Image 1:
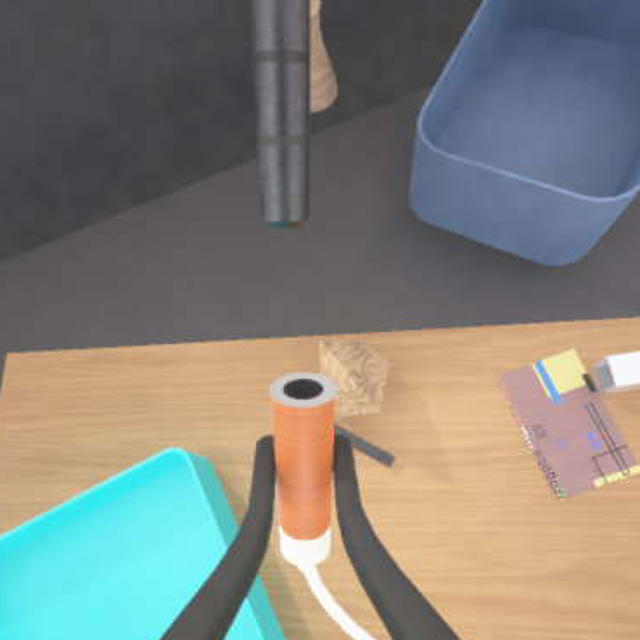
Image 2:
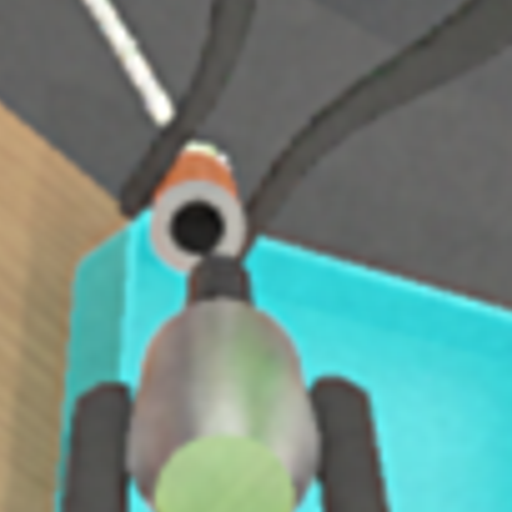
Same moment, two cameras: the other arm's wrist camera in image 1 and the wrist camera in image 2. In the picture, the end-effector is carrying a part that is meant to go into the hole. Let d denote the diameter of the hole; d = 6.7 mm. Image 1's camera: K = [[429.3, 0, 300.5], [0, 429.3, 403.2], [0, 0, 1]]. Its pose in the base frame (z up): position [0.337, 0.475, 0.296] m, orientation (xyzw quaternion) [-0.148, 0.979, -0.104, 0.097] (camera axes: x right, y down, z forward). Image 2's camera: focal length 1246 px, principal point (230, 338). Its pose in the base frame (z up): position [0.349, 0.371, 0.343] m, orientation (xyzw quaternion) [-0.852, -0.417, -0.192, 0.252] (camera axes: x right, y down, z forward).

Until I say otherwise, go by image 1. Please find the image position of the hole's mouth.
(303, 389)

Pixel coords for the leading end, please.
(285, 225)

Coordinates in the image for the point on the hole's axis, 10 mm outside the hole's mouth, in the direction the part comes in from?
(302, 332)

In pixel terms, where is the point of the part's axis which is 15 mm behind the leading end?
(282, 83)

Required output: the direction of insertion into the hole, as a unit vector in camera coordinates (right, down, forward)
[0.02, 0.84, 0.54]

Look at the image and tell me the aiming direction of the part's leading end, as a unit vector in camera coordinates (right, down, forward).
[0.01, 0.85, 0.53]

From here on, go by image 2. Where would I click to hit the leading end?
(219, 282)

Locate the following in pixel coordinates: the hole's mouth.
(197, 227)

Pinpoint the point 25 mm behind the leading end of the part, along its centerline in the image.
(221, 358)

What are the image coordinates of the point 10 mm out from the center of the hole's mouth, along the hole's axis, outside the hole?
(198, 244)

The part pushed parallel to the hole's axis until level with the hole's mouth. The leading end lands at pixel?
(213, 234)

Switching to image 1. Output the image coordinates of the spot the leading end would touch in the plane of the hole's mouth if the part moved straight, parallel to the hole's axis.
(290, 390)

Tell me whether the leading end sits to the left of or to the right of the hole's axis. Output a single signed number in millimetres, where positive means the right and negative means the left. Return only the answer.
-2.0

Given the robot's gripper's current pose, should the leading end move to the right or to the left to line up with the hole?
right
